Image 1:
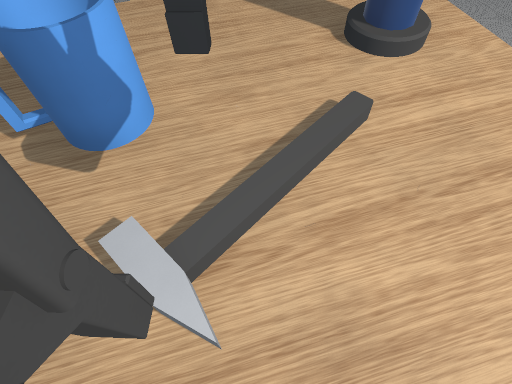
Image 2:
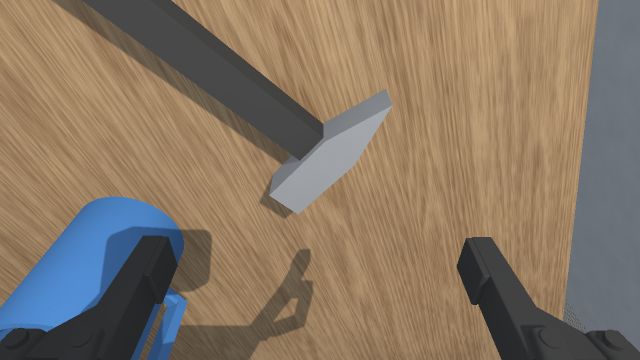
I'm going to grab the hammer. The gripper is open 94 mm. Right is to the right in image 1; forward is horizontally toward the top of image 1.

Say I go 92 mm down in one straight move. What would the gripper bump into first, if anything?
Nothing
